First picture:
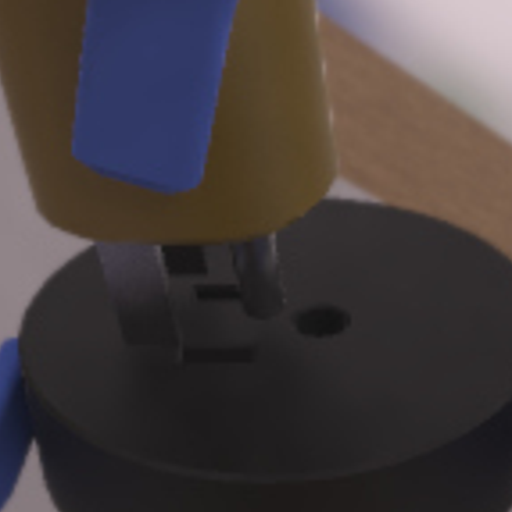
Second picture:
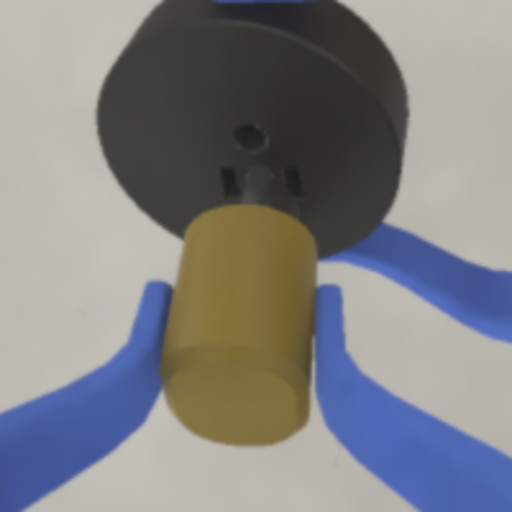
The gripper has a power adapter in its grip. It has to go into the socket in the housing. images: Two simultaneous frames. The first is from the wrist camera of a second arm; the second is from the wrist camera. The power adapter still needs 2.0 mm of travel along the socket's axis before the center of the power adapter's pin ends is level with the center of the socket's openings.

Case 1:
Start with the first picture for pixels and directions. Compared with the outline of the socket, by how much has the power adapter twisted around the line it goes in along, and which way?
Clockwise, 9°.

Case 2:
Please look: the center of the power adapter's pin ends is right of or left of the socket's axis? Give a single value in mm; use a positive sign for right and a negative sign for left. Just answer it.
-5.8

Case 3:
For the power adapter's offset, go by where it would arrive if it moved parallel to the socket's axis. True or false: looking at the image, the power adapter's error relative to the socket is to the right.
False

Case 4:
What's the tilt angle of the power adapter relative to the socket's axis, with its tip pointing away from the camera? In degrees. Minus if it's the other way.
+6

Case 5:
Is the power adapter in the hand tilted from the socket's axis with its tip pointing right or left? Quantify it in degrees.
6 degrees right
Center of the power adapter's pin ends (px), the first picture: (214, 308)
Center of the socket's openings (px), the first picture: (267, 321)
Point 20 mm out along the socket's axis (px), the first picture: (257, 161)
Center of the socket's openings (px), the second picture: (256, 163)
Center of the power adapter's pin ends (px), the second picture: (260, 193)
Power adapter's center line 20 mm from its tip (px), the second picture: (250, 276)
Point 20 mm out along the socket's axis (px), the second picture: (229, 237)
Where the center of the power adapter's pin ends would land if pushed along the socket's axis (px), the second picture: (263, 186)
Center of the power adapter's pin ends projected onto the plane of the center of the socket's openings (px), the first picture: (215, 322)

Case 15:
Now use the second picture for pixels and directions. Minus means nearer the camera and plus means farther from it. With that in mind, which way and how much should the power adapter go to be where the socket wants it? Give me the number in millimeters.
-5.2 mm

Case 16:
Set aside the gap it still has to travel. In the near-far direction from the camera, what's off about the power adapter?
It's too far from the camera.
